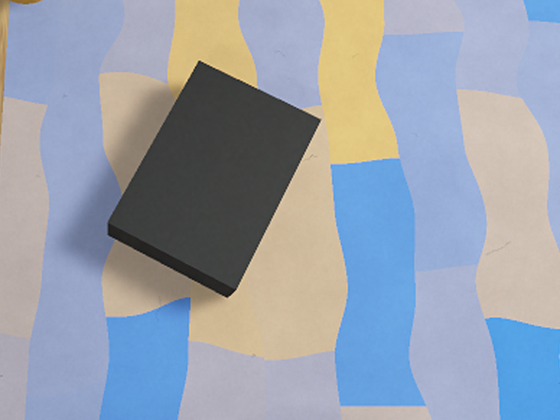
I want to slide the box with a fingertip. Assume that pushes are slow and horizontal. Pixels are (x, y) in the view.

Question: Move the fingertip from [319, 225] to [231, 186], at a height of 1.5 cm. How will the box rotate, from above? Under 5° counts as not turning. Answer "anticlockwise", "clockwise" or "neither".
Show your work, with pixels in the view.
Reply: In the view, it goes mostly left.
The center of mass is at [213, 177].
The push's line passes through the center of mass.
Pushing left, through the center of mass, slides it with almost no turn.
Answer: neither
